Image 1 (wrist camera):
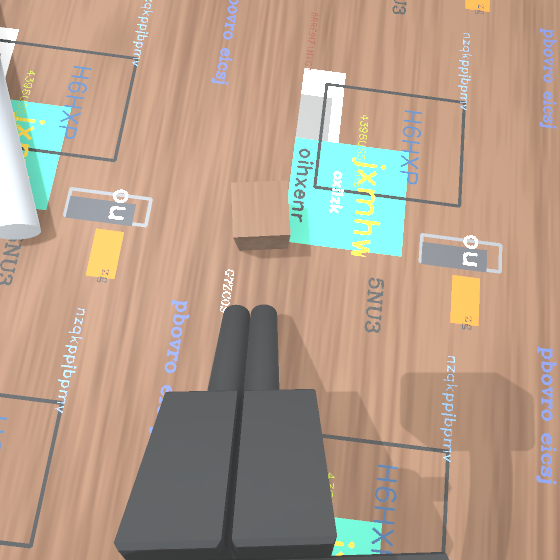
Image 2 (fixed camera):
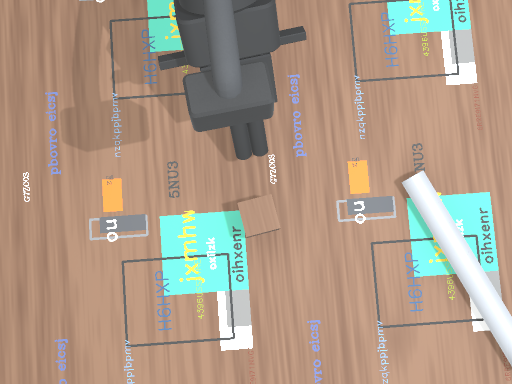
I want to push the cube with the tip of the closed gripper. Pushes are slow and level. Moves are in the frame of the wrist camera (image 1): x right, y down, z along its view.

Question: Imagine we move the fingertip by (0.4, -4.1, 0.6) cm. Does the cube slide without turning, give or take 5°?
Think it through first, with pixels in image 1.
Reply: The push goes from (250, 321) to (261, 233).
In image 1, it goes mostly up.
The center of mass is at (261, 218).
The push's line passes through the center of mass.
Pushing up, through the center of mass, slides it with almost no turn.
Answer: Yes.
